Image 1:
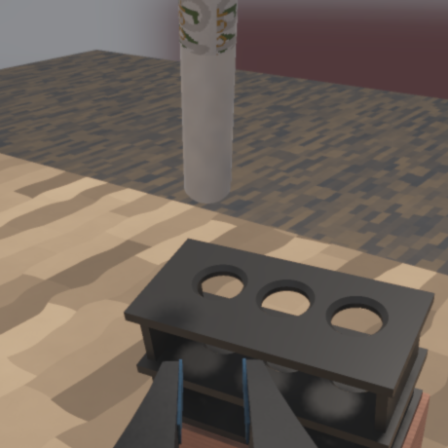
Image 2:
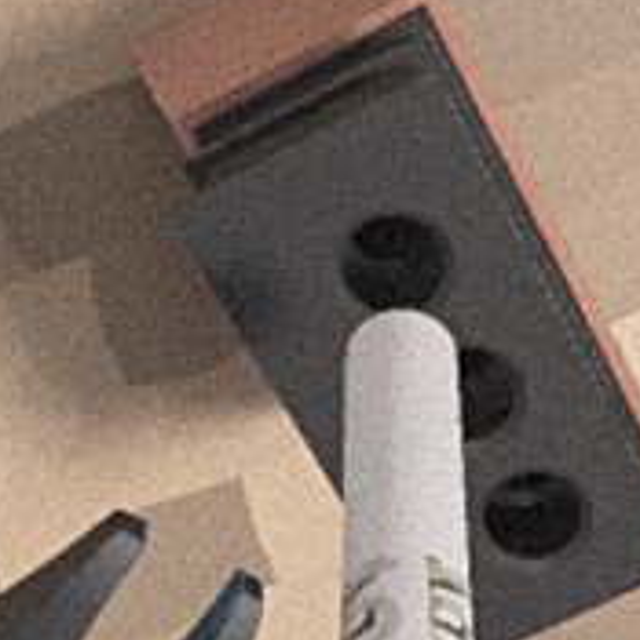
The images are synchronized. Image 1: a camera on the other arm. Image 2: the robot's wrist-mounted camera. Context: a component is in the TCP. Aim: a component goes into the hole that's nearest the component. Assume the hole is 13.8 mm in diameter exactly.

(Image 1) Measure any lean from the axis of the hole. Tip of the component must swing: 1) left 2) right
2

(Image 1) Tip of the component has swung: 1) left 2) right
1

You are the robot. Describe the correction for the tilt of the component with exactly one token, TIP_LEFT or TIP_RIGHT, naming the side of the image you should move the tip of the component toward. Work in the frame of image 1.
TIP_RIGHT

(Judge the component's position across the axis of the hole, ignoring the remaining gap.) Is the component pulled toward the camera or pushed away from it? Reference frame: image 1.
pushed

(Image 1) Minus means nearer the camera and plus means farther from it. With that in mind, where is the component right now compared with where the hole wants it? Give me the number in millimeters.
+1.3 mm

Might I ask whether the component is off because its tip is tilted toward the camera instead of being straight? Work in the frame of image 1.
No

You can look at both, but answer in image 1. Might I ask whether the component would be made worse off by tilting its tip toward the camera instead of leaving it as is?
No
